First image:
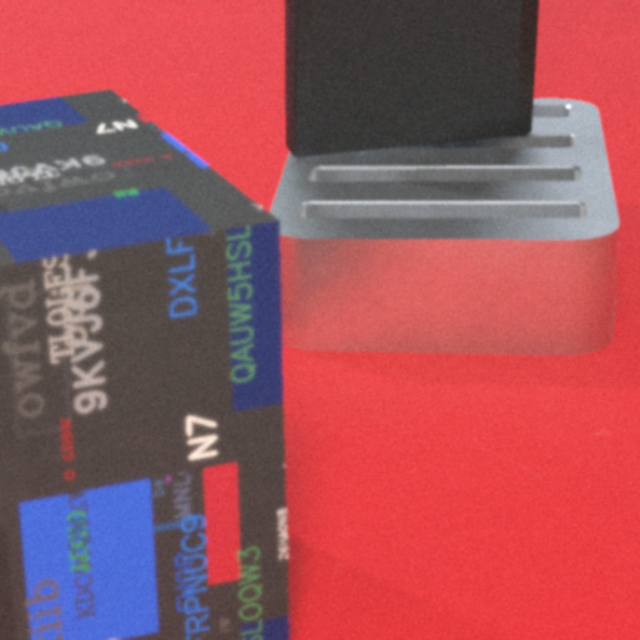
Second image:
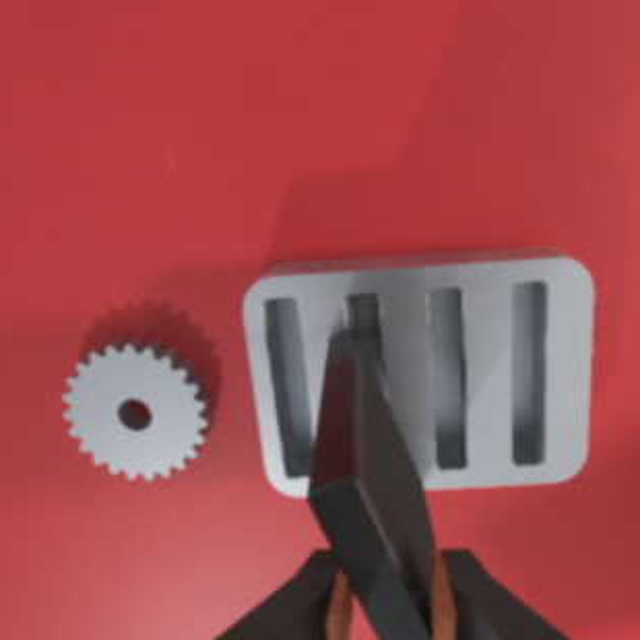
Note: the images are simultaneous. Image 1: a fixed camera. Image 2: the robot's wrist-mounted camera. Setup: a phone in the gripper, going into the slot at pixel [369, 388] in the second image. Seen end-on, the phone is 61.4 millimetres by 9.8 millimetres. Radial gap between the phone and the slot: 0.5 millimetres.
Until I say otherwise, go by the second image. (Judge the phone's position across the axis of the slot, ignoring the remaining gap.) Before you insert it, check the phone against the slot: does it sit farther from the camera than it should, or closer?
Farther
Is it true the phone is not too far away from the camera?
No
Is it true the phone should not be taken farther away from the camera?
Yes
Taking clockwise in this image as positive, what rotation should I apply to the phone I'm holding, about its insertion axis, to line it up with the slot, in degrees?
+19°
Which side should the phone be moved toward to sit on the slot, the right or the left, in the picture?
left
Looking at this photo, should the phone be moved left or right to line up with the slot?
It should be moved left.
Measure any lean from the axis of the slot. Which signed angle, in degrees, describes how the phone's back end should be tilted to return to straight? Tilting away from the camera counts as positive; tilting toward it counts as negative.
+2°
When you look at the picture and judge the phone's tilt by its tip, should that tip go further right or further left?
The tip should go further right.
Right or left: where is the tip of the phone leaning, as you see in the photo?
left
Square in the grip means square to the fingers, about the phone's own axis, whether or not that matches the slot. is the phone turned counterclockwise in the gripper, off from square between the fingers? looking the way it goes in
yes
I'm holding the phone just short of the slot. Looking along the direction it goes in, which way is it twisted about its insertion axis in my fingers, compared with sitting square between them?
Counterclockwise
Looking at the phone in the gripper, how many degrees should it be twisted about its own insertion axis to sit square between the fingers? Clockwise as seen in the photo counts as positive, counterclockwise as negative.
23°
